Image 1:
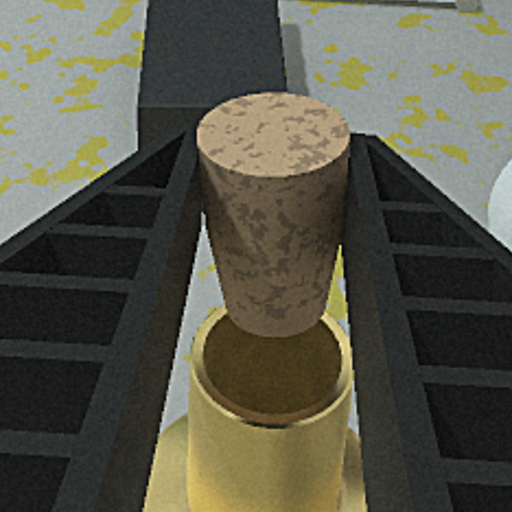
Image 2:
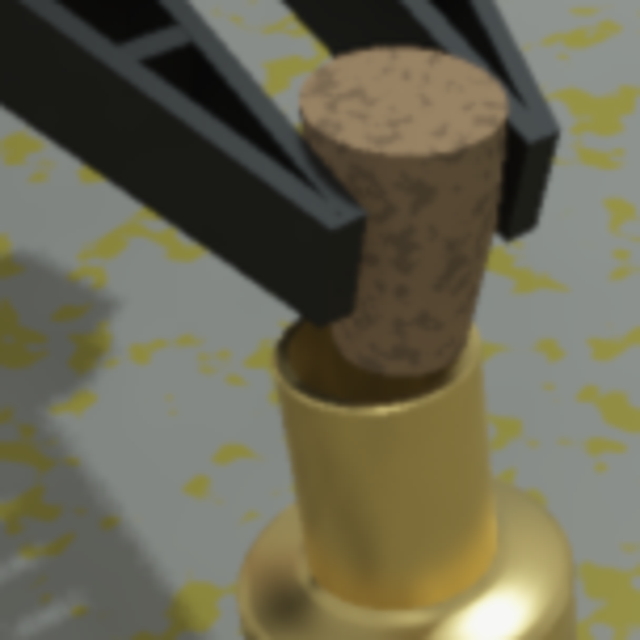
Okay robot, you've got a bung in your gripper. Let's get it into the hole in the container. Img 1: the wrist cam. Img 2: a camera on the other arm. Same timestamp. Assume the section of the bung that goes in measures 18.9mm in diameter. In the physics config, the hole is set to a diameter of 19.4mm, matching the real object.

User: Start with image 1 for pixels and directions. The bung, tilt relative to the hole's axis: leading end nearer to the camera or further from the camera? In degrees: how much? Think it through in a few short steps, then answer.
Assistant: If it were straight, the bung would be seen about 43° from end-on
It's seen about 49° from end-on
Its tail end leans 49 - 43 = 6° further from the camera, so its leading end points nearer to the camera
Answer: 6° nearer
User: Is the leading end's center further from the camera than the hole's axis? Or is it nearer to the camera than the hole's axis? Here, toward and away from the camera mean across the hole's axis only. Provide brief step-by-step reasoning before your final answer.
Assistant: Image 1: leading end at (275, 300), hole at (272, 354)
Image 2: leading end at (401, 334), hole at (376, 346)
Let g be the gap along the axis, d the offset away from image 1's camera, and s the offset to the right in image 1
s ≈ -0.1 mm
In image 1 it looks 7.1 mm out along the axis: 0.65 g + 0.76 d = 7.1
In image 2 it looks 1.0 mm out along the axis: 0.82 g - 0.5 d - 0.28 s = 1.0
Solving: g = 4.5 mm, d = 5.5 mm
Answer: further
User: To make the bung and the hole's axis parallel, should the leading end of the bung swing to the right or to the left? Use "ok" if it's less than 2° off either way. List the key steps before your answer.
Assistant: Leading end at (275, 300)
20 mm back along its center line: (273, 182)
If it were straight, that would be at (283, 191)
The difference has a component of 10.4 px to the left
At about 7.53 px/mm, that's 10.4 / 7.53 = 1.4 mm
Its tail end leans asin(1.4 / 20) = 4° that way, so its leading end points to the right
Answer: left
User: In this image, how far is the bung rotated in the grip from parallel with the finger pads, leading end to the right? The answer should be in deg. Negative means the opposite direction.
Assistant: 3
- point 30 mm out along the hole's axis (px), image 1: (284, 186)
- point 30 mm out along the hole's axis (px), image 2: (343, 98)
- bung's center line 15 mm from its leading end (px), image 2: (402, 214)
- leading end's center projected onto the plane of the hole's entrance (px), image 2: (405, 368)
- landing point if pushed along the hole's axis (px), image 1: (274, 323)
